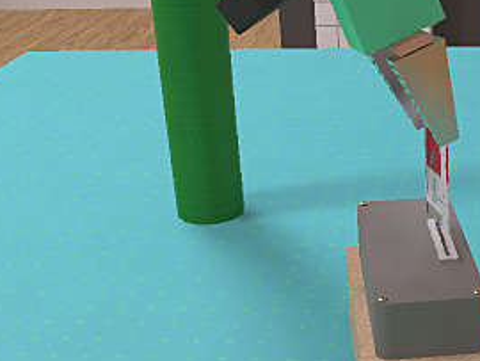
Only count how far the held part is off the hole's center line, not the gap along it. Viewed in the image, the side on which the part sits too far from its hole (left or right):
Left
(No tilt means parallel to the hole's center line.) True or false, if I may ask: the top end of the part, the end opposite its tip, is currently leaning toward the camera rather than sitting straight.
False
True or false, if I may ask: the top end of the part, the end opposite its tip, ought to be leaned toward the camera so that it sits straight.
True
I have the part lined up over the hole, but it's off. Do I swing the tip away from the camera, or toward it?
Away from the camera.
